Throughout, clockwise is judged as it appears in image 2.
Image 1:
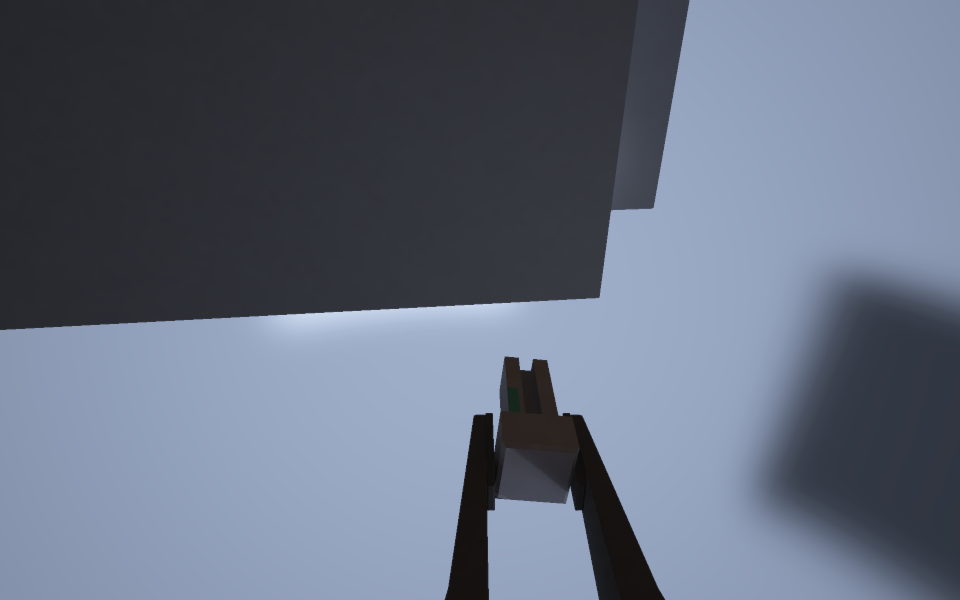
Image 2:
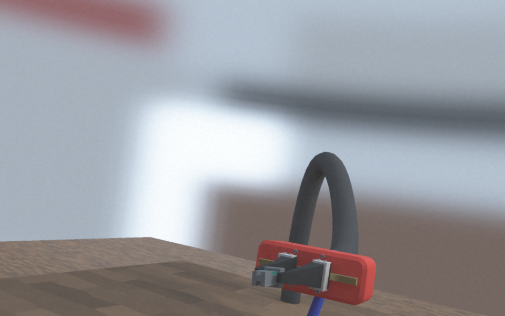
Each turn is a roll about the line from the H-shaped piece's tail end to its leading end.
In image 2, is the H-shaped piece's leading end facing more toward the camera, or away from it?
Toward
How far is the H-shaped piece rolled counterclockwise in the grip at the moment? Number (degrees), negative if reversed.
+6
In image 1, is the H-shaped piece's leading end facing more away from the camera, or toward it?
Away
